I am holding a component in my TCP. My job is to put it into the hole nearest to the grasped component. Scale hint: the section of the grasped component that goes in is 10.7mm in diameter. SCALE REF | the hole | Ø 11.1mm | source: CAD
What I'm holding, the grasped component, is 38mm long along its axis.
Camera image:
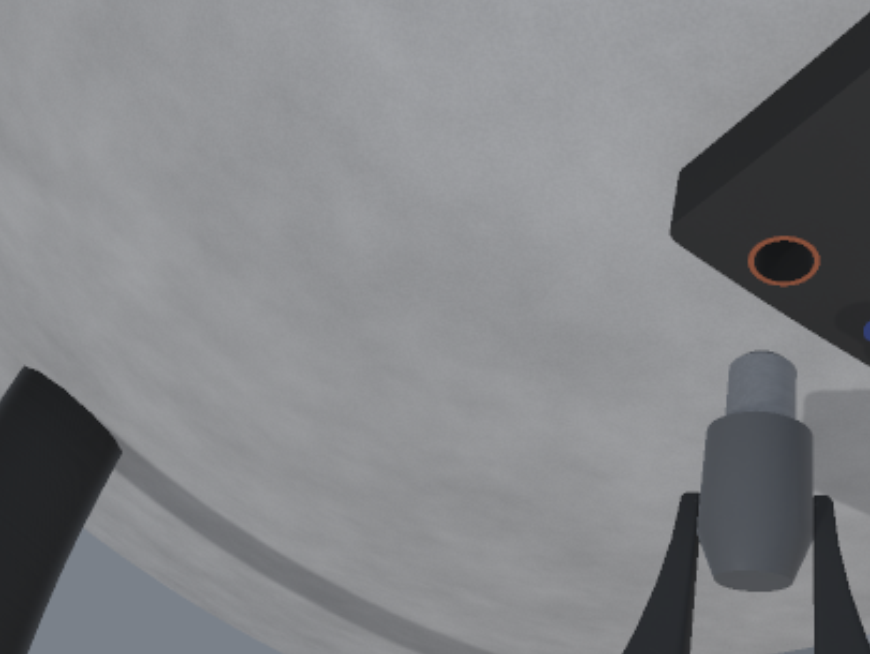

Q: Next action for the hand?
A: Swing the component's tail end 2.3 deg to the right and 3.3 deg toward the viewer, pivoting on its tip. Move the component 4 mm to the right. Then guide it straight in.
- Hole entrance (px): (784, 261)
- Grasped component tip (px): (763, 363)
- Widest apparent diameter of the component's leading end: 47 px
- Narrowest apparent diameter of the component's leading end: 25 px
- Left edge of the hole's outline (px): (753, 261)
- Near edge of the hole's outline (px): (784, 240)
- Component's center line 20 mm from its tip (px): (758, 471)
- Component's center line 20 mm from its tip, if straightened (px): (763, 468)
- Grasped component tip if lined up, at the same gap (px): (786, 363)
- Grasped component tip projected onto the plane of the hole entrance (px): (763, 261)
